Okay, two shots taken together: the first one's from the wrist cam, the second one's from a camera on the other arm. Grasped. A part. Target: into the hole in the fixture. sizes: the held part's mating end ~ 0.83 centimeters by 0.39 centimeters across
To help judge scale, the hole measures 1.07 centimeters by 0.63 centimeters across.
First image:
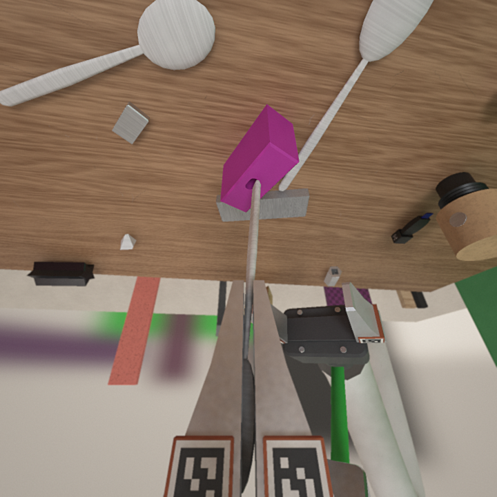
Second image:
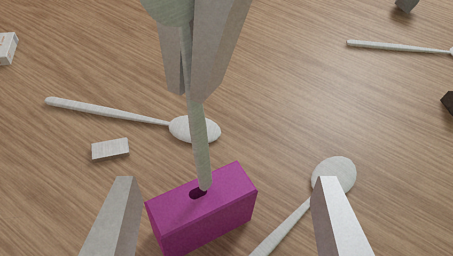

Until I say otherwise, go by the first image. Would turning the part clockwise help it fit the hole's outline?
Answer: Yes.

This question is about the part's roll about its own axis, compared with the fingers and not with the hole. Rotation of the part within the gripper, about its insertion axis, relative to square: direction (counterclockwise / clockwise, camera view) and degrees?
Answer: clockwise, 20°

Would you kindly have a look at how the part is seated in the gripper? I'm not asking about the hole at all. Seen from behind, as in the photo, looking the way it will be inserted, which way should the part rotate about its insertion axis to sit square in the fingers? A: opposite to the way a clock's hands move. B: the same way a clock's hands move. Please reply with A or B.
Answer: A

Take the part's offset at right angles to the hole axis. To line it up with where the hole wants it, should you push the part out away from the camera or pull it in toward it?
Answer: Push out

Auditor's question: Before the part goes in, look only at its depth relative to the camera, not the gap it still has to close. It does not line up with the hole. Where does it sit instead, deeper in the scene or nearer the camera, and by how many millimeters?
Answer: Nearer the camera, 3.4 mm

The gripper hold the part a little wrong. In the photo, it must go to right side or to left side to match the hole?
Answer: Left side

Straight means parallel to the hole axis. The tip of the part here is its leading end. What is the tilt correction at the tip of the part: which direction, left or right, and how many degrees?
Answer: Left, 4°

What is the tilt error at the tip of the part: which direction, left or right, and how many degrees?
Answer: Right, 4°
